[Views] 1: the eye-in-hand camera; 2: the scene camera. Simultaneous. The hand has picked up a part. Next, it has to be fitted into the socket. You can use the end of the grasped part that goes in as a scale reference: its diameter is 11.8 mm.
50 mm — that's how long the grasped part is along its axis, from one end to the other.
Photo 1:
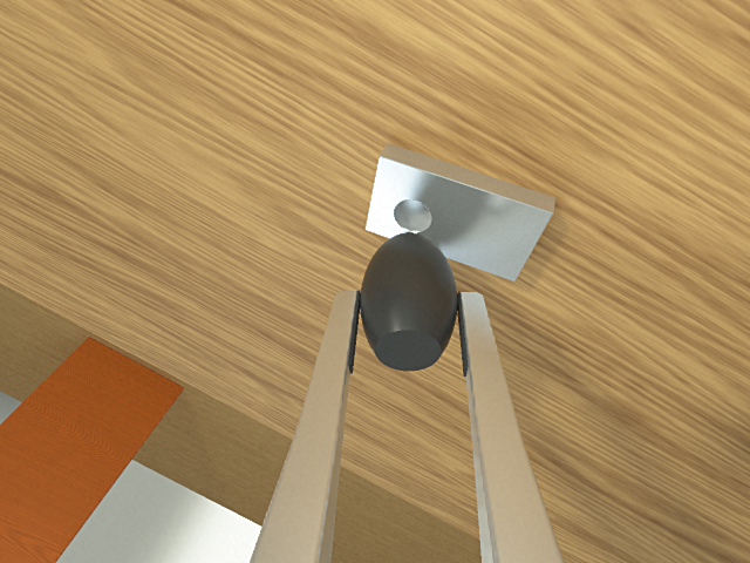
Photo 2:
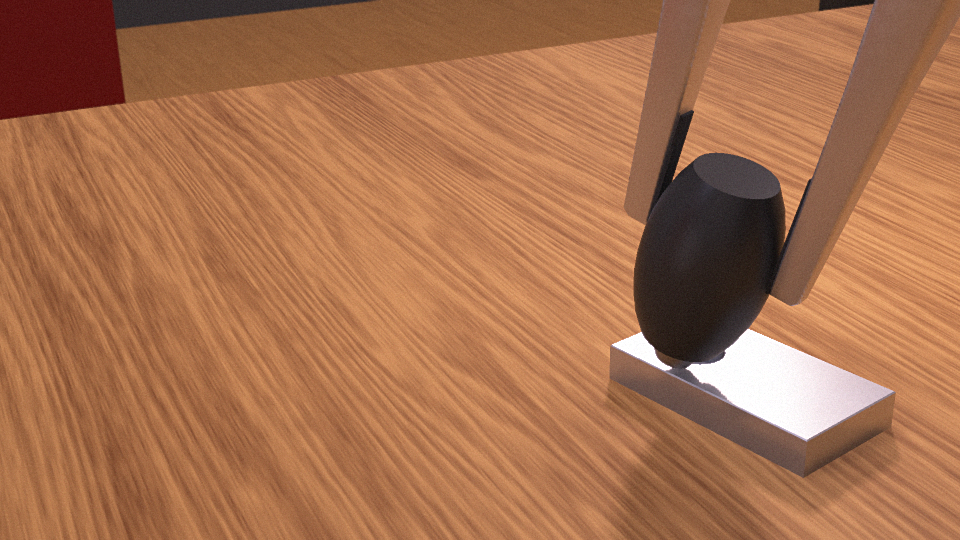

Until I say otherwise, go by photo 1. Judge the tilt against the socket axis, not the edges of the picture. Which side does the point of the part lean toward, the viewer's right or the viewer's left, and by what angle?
The viewer's left, 15°
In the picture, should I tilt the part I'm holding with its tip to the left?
No
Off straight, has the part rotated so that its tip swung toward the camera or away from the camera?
Away from the camera
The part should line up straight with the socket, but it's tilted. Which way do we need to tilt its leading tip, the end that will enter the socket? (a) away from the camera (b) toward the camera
b
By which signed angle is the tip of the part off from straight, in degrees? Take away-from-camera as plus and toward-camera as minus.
+5°
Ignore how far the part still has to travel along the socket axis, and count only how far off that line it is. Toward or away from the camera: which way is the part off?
Away from the camera
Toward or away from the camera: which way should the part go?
Toward the camera
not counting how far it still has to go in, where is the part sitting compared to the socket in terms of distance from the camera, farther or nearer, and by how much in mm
farther, 9.7 mm
